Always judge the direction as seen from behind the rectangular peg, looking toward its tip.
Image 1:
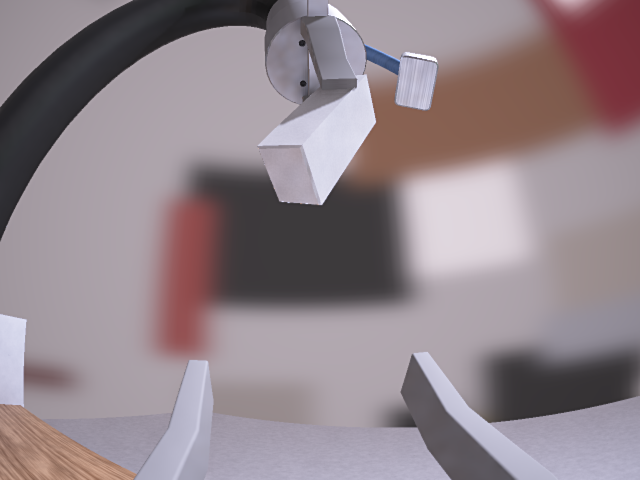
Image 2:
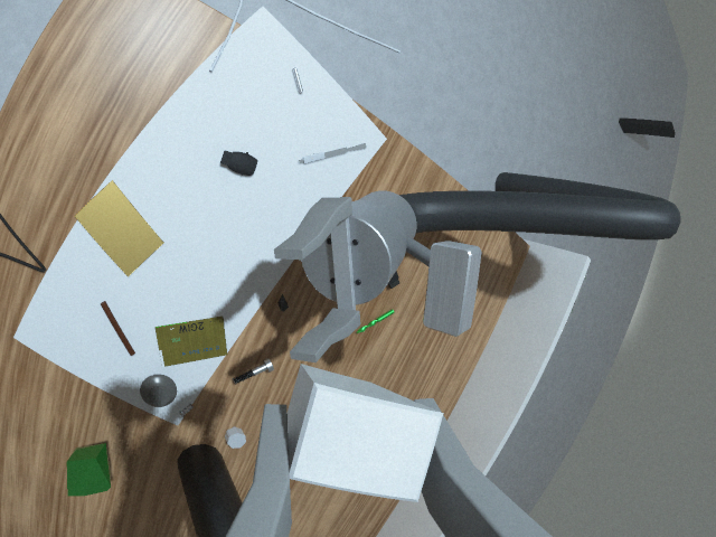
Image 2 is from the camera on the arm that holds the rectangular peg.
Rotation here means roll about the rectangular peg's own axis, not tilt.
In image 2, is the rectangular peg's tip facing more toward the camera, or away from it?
Away
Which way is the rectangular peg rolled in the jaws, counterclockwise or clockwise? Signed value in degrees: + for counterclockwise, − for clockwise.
-16
